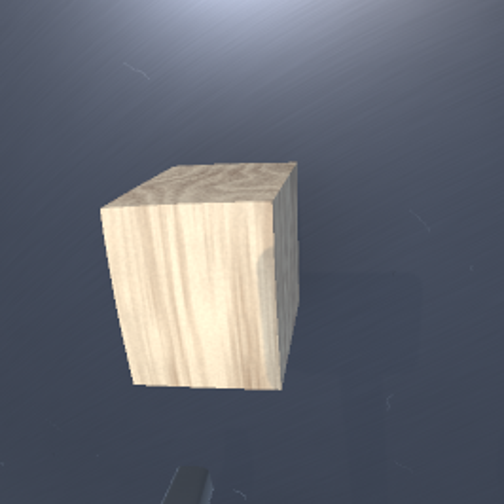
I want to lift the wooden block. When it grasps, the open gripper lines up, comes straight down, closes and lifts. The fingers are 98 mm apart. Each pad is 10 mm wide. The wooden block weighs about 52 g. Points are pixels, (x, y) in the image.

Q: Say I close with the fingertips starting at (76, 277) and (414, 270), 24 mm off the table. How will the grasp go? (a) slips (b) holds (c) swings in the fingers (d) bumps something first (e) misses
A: b
